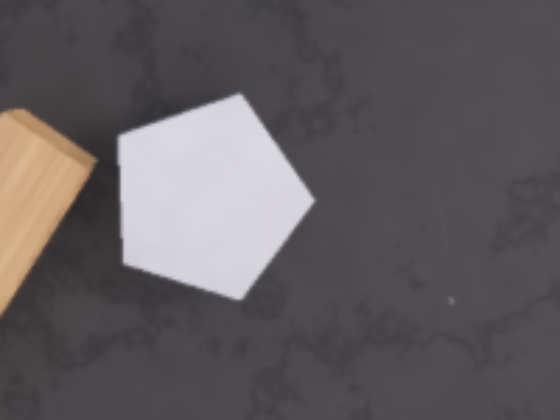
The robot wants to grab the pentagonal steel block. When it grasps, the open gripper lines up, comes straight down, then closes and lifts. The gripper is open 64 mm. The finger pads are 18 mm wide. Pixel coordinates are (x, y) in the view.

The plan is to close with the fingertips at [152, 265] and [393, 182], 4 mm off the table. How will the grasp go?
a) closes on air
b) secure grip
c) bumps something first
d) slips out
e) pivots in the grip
c
